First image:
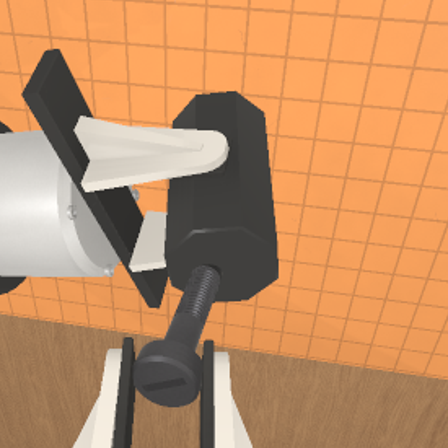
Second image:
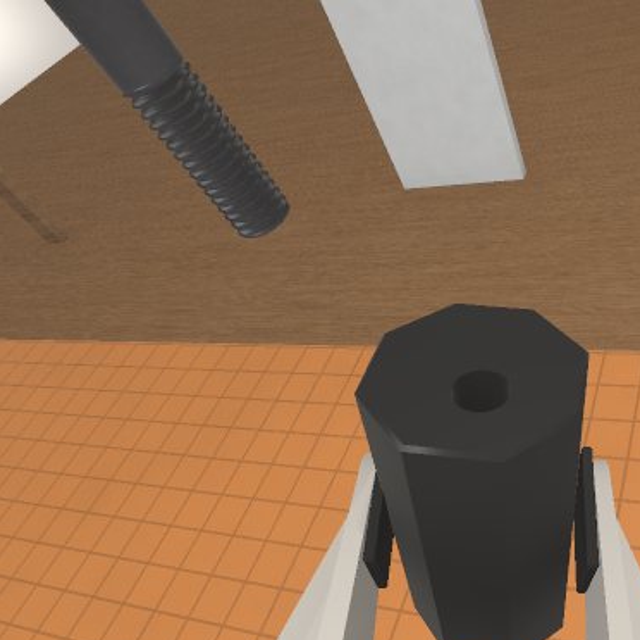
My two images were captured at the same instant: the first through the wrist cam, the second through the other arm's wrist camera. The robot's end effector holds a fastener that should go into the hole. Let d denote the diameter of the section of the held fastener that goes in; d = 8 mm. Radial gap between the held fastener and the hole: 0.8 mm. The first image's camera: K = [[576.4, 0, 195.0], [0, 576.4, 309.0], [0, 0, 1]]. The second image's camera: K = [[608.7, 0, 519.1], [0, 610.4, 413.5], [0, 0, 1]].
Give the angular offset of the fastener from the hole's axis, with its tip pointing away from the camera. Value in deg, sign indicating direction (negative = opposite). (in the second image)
4.4
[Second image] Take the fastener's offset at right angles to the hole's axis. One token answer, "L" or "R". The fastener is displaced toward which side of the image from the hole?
L
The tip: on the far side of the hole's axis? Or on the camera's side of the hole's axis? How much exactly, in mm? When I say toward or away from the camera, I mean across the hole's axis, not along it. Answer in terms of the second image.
far side, 14 mm
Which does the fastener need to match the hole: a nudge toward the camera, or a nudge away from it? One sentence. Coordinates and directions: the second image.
It needs a nudge toward the camera.
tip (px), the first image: [206, 277]
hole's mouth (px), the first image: [208, 273]
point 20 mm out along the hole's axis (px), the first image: [208, 323]
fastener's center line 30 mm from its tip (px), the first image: [176, 354]
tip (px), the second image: [265, 219]
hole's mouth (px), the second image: [481, 390]
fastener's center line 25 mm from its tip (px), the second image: [113, 23]
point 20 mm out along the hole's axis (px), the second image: [472, 281]
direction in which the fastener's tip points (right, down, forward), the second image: [0.29, 0.55, 0.79]
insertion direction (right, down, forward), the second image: [0.01, 0.70, 0.72]
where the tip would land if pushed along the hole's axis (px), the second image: [313, 364]
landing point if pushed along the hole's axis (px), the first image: [206, 209]
